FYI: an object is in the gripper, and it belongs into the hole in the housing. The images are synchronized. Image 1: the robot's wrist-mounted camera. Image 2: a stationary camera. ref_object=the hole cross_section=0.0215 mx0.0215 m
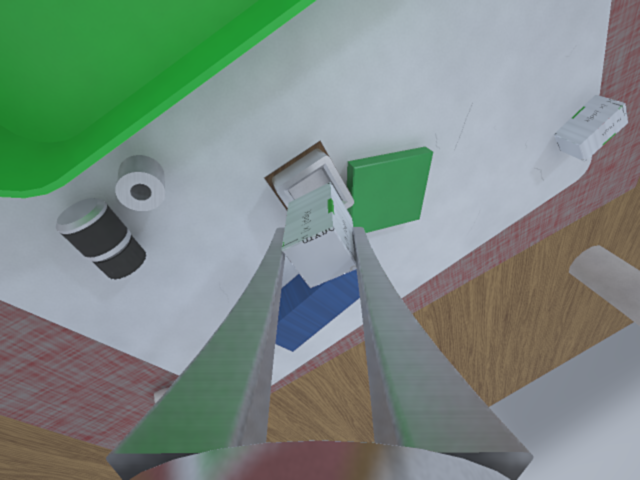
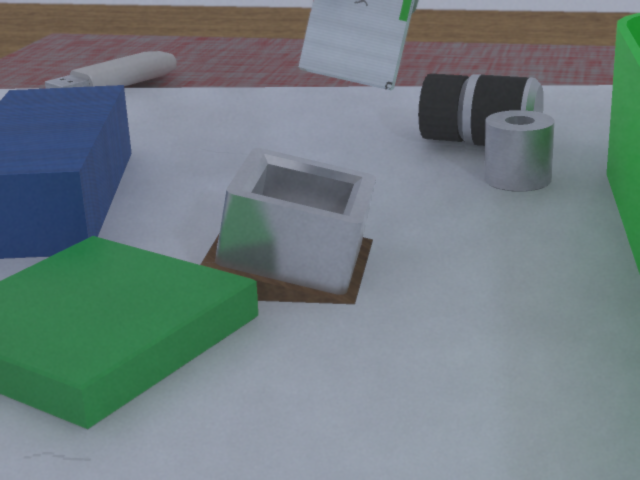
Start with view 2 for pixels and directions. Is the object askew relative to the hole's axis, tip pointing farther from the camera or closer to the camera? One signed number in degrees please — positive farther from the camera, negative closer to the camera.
-16.7
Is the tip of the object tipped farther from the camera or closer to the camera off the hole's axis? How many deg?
16.7 degrees closer
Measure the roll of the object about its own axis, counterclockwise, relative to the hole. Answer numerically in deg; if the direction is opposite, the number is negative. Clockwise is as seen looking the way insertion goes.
-0.1
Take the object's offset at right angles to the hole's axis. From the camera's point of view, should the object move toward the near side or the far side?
Toward the near side.
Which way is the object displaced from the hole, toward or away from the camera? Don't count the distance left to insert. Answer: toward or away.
away
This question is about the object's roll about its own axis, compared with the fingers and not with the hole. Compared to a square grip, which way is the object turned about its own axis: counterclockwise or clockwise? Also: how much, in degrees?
28.5 degrees counterclockwise
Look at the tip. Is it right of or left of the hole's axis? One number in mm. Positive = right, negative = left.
5.0
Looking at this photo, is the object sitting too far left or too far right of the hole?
It's sitting too far right.
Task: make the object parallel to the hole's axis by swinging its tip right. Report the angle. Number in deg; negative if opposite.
1.4
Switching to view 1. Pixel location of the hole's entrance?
(316, 196)
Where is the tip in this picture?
(320, 210)
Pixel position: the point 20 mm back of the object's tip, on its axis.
(320, 235)
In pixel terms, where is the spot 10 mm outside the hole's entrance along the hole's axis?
(321, 203)
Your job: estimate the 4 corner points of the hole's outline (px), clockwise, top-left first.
(288, 191), (324, 167), (343, 201), (309, 223)
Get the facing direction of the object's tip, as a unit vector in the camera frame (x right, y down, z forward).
[0.00, -0.57, 0.82]
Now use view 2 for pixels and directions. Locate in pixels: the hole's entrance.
(304, 183)
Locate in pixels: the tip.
(347, 80)
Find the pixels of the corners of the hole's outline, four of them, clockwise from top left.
(269, 157), (355, 177), (343, 211), (250, 189)
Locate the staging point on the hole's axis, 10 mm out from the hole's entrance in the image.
(312, 143)
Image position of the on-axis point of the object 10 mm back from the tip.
(357, 36)
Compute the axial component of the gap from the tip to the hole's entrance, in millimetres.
25.7
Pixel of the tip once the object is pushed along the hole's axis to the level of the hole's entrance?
(326, 184)
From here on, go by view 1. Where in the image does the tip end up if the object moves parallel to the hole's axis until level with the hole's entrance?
(307, 192)
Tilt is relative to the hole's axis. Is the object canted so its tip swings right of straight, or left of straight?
Right
